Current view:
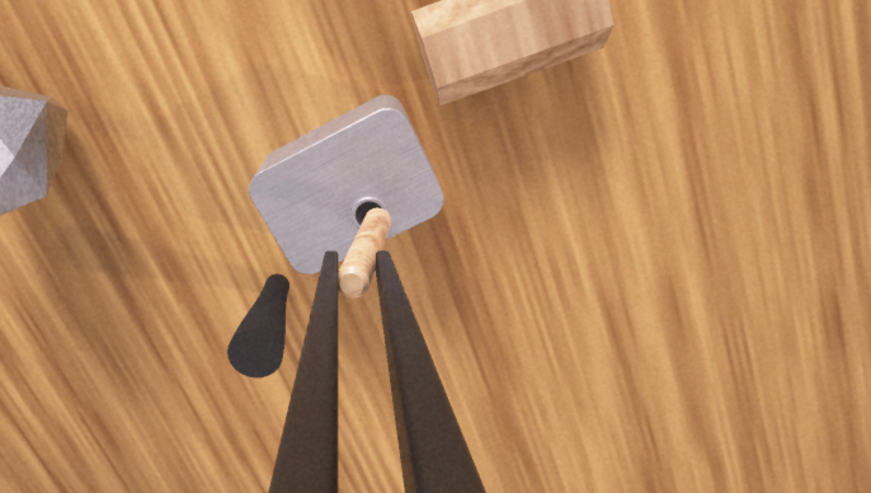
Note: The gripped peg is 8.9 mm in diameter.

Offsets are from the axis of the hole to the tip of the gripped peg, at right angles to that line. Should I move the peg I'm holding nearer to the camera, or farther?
I should move it farther.
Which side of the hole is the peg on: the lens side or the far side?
the lens side
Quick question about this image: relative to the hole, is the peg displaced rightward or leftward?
It's displaced rightward.
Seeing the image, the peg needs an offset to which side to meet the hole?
The left
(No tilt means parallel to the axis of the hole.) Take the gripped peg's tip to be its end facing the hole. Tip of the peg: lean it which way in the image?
Left
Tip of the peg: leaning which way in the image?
Right
